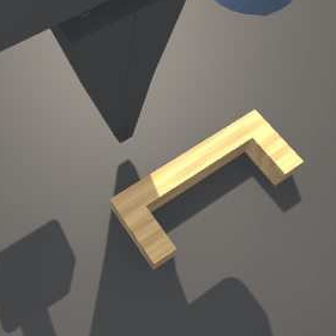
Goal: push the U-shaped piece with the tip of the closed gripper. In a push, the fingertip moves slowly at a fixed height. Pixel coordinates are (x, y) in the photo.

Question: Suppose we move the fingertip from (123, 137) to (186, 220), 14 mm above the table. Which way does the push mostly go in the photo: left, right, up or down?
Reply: down

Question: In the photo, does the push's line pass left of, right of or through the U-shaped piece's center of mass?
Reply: Left of it

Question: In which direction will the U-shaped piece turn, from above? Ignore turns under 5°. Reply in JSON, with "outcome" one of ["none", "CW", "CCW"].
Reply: {"outcome": "CCW"}
